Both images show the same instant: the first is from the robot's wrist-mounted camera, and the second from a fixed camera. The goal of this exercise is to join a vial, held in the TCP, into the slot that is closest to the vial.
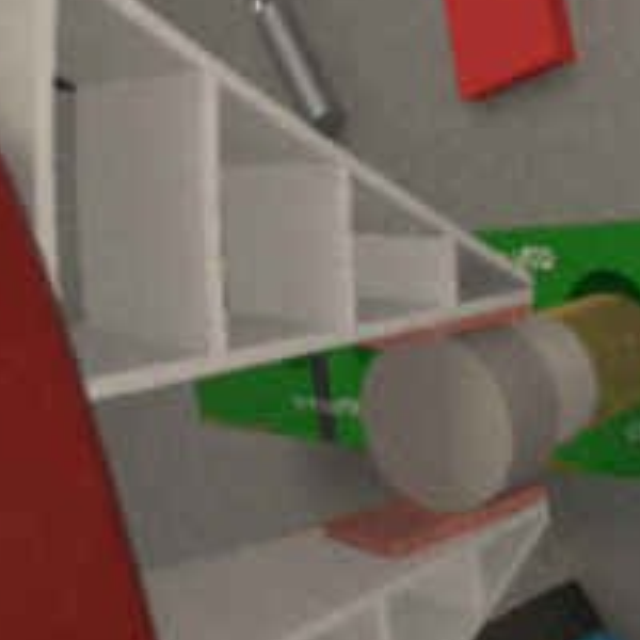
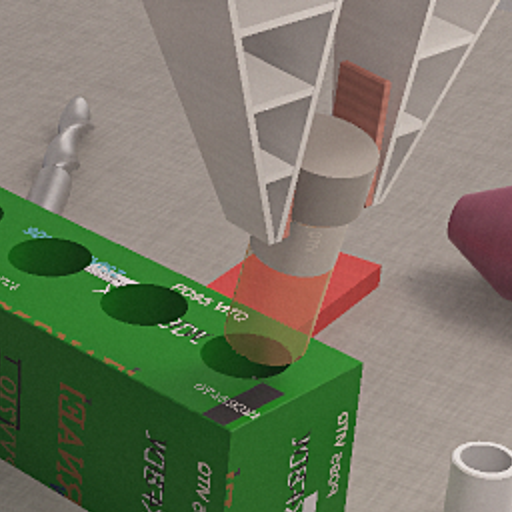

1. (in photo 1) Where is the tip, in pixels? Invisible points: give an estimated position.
(613,349)
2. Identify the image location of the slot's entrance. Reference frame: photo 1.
(608,329)
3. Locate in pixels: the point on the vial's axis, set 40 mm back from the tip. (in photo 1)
(468,409)
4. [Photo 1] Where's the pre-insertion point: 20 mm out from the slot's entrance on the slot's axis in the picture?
(521,348)
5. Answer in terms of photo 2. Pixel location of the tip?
(264,340)
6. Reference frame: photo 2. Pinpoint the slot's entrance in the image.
(246,355)
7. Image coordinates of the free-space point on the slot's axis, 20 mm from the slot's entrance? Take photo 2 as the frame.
(253,268)
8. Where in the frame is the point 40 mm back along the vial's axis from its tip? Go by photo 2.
(315,178)
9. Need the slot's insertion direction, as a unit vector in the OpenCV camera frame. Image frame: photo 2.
[-0.02, 0.83, 0.55]
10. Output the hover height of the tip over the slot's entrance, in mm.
7 mm
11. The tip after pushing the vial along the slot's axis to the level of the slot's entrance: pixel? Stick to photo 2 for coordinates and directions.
(261,370)
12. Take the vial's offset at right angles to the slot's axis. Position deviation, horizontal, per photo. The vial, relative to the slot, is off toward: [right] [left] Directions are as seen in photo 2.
Right
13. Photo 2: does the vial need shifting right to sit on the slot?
no
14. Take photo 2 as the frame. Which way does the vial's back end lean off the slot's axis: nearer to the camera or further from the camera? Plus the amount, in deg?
Nearer, 9 degrees
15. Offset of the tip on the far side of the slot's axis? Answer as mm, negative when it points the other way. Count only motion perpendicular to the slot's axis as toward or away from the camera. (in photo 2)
-5
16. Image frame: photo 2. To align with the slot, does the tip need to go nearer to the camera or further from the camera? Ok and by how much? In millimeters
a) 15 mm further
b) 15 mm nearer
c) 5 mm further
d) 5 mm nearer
c
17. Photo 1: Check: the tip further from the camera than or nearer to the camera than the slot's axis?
Nearer
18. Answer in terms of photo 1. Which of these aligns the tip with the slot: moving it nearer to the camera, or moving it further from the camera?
Further
